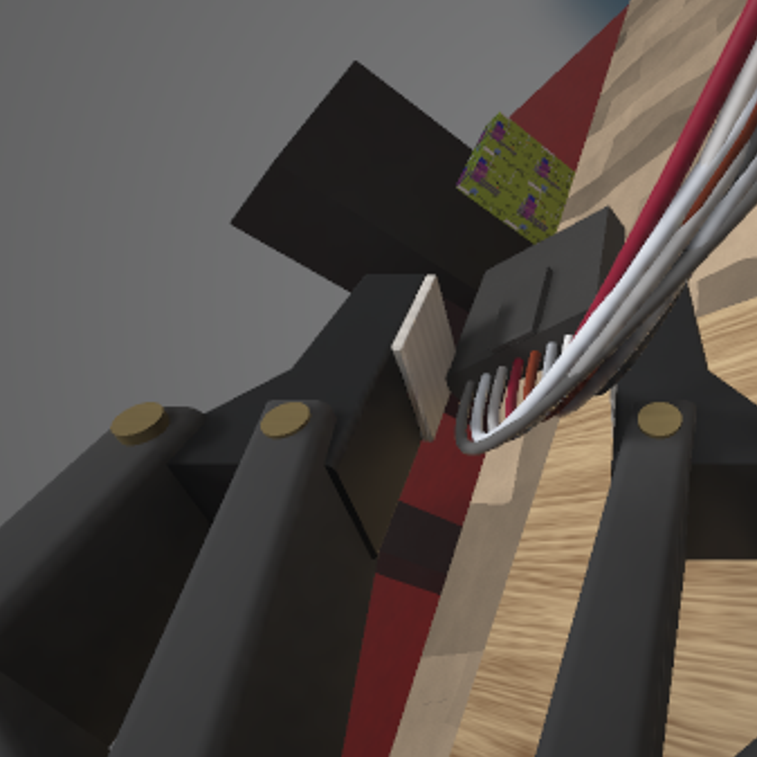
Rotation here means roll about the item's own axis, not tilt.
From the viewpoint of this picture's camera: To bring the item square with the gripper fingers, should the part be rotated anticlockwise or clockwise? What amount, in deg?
clockwise, 31°
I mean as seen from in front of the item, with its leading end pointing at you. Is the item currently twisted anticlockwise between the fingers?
no
